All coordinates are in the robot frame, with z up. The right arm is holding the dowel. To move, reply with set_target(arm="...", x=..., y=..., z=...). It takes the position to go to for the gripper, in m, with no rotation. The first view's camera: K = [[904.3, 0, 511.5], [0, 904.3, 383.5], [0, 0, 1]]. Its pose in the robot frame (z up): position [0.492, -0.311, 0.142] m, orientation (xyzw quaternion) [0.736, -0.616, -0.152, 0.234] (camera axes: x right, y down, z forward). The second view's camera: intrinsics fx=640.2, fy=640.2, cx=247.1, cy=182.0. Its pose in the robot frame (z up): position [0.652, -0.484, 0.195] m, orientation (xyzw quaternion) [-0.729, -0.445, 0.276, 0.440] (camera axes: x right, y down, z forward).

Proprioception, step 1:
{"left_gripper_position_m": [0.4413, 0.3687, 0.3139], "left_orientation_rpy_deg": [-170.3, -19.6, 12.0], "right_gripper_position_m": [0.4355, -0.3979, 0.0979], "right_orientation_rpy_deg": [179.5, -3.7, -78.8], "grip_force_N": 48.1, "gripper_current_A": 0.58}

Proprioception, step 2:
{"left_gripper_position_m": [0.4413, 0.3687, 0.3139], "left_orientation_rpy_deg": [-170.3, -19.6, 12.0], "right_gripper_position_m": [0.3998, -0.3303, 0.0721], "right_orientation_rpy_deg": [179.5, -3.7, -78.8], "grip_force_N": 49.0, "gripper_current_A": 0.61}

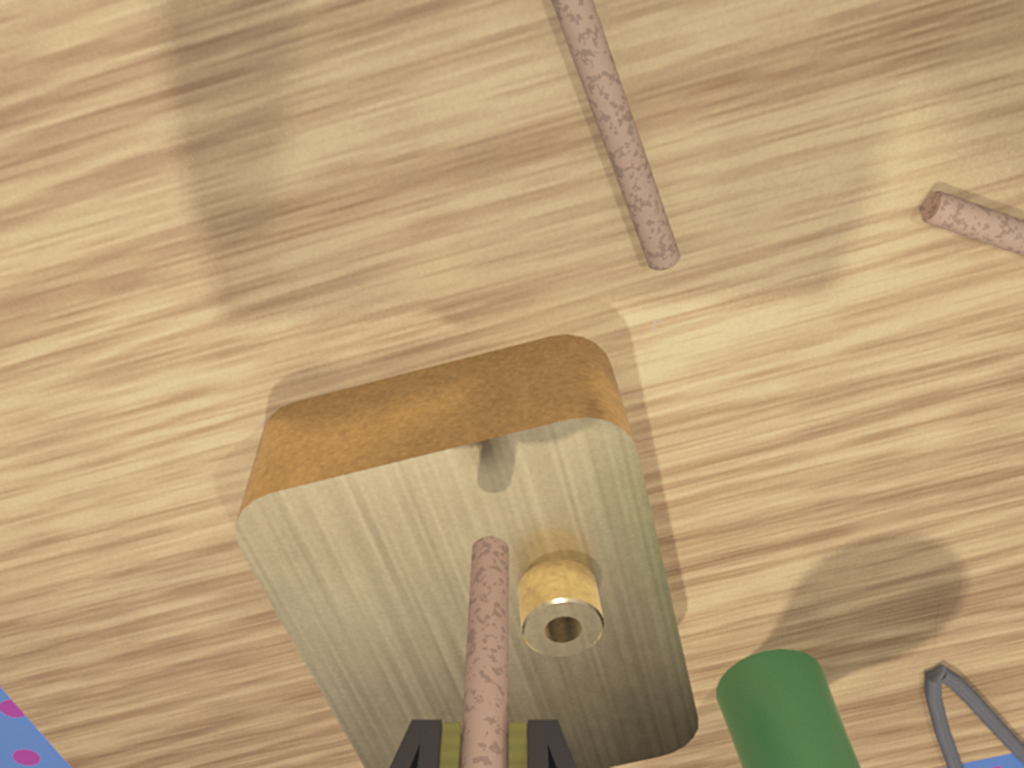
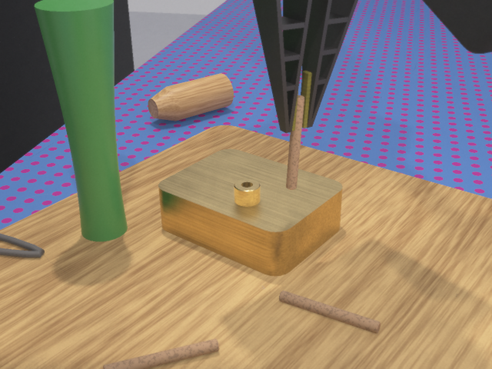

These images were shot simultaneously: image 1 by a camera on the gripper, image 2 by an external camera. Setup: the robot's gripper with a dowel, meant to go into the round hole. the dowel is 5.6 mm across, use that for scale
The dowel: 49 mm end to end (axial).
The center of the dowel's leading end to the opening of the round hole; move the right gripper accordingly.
set_target(arm="right", x=0.3808, y=-0.3464, z=0.0691)
